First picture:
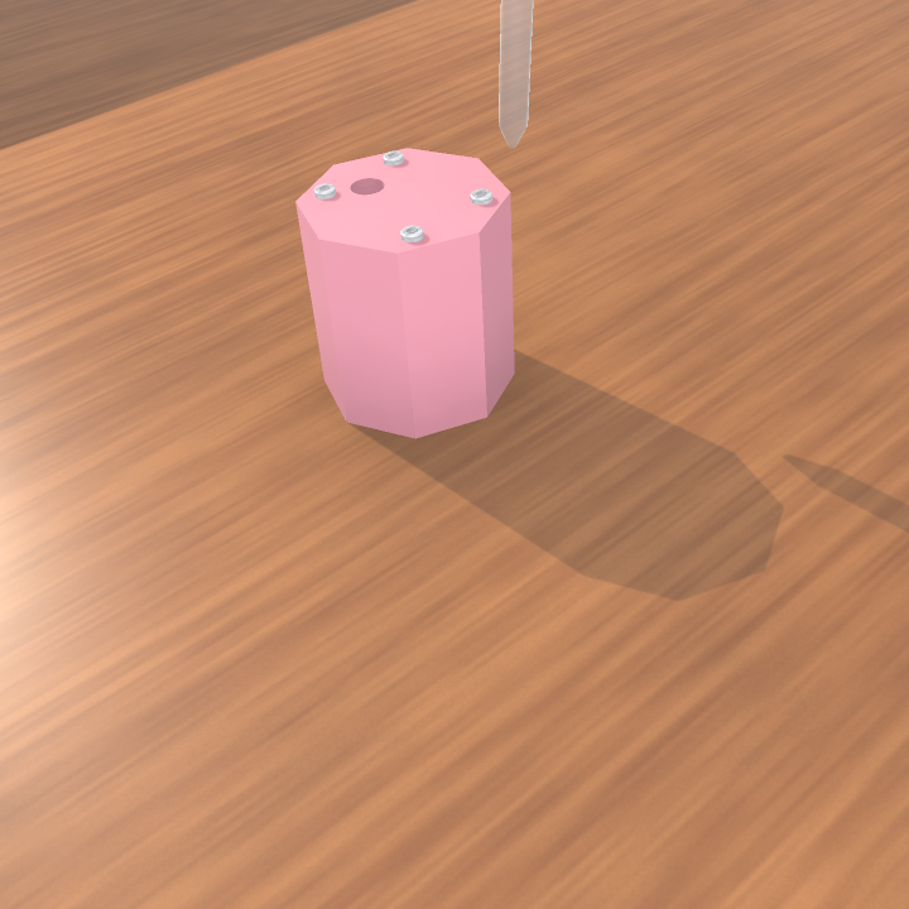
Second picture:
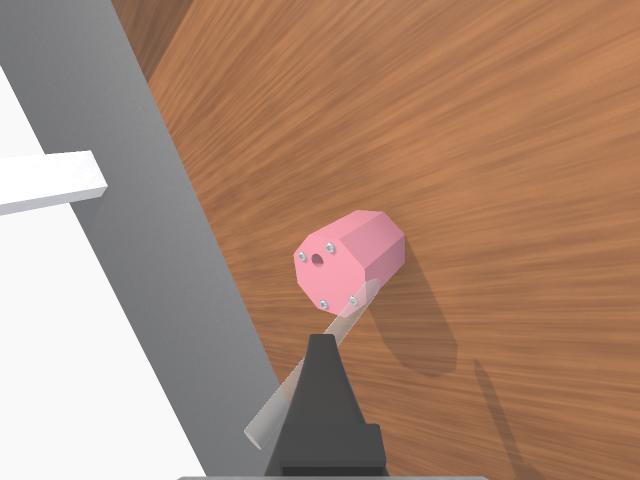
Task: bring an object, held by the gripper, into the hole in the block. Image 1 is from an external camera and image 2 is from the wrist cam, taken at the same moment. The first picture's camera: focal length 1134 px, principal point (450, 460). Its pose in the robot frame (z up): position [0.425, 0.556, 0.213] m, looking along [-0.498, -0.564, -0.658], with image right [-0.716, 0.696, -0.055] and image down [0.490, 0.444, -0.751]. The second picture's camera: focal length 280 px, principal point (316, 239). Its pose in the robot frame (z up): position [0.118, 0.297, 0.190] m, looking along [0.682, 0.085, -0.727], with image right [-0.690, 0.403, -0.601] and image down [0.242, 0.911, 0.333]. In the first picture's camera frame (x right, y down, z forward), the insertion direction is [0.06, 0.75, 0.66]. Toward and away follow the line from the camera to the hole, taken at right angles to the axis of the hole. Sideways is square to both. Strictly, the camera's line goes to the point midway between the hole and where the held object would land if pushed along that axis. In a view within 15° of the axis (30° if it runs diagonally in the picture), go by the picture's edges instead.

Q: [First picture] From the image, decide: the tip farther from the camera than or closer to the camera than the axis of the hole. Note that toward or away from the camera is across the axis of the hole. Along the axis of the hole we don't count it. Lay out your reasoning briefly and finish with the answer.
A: The first picture: tip at (512, 146), hole at (367, 186)
The second picture: tip at (377, 279), hole at (317, 260)
Let g be the gap along the axis, d the offset away from the first picture's camera, and s the offset to the right in the first picture
s ≈ 41.9 mm
In the first picture it looks 7.1 mm out along the axis: 0.89 g + 0.46 d - 0.03 s = 7.1
In the second picture it looks -22.2 mm out along the axis: 0.71 g - 0.57 d - 0.41 s = -22.2
Solving: g = 2.9 mm, d = 12.5 mm
Final answer: Farther
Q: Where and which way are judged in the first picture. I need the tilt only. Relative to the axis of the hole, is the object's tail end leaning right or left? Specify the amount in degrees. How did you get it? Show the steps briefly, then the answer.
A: Tip at (512, 146)
30 mm back along its center line: (515, 52)
If it were straight, that would be at (510, 42)
The difference has a component of 3.6 px right
At about 3.72 px/mm, that's 3.6 / 3.72 = 1.0 mm
Its tail end leans asin(1.0 / 30) = 2° that way, so its tip points left
Final answer: Right, 2°
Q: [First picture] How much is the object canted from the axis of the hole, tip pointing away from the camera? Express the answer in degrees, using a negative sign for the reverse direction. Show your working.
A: Tip at (512, 146)
30 mm back along its center line: (515, 52)
If it were straight, that would be at (510, 42)
The difference has a component of 8.0 px closer to the camera
At about 1.45 px/mm, that's 8.0 / 1.45 = 5.5 mm
Its tail end leans asin(5.5 / 30) = 11° that way, so its tip points farther from the camera
Final answer: 11
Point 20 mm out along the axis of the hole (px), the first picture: (359, 118)
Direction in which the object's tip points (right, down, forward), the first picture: [0.01, 0.62, 0.78]
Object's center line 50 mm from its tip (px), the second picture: (325, 346)
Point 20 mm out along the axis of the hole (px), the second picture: (297, 273)
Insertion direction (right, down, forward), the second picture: [0.60, -0.33, 0.73]
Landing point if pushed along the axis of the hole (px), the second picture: (380, 277)
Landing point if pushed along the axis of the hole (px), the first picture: (512, 155)
